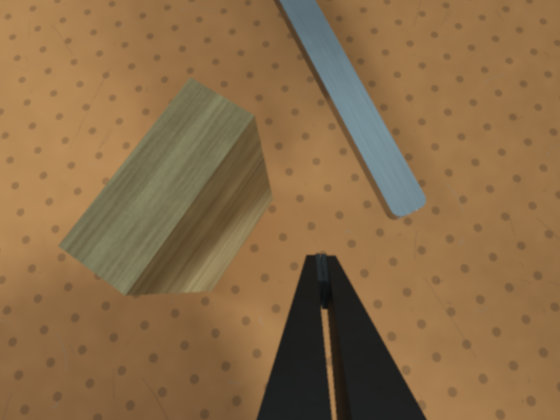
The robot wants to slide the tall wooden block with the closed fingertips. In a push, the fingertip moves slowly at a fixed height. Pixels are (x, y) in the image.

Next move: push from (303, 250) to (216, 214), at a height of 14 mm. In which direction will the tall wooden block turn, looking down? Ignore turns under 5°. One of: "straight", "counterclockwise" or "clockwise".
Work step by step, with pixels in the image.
In the image, it goes mostly left.
The center of mass is at (204, 214). Projected to the push's height, it's at (220, 228).
The push's line passes above the center of mass.
Pushing left, above the center of mass, turns it counterclockwise.
Answer: counterclockwise
